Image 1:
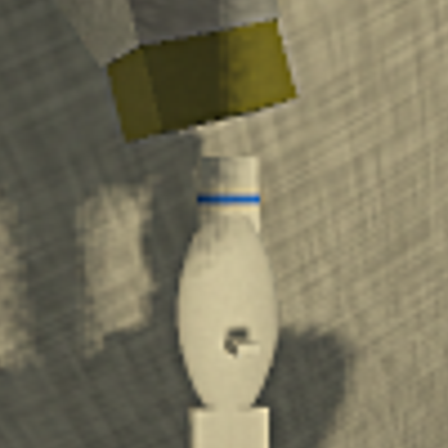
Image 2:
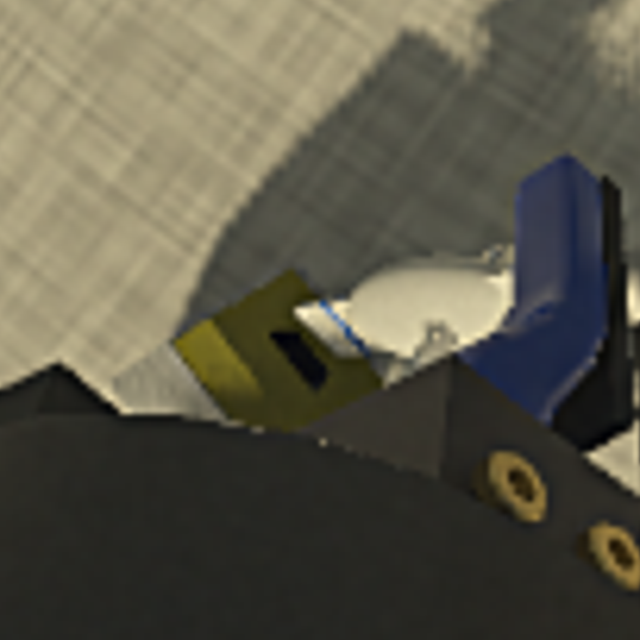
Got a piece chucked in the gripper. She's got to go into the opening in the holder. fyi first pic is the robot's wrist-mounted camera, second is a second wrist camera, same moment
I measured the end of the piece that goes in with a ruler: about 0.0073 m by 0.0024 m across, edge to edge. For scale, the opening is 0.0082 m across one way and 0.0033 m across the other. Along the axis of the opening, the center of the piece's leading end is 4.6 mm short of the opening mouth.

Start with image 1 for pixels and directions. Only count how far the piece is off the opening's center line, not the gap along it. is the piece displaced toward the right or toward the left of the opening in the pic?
toward the right
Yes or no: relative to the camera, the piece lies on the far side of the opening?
Yes
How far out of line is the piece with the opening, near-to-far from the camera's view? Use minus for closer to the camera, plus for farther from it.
+2 mm
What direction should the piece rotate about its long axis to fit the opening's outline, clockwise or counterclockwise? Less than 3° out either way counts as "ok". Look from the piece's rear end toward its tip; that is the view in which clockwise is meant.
clockwise
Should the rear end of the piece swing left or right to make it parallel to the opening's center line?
right
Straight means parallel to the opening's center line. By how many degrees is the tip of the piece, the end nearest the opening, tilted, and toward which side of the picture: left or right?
14° to the right
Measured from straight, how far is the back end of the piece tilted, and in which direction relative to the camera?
6°, toward the camera
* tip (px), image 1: (226, 157)
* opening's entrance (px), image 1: (210, 121)
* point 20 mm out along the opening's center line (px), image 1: (252, 281)
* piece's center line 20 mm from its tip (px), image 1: (228, 321)
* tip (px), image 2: (321, 325)
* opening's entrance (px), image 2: (301, 357)
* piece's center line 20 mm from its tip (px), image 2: (448, 307)
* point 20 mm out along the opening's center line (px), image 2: (393, 300)
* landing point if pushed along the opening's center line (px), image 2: (302, 338)
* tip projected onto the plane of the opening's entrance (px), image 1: (217, 120)
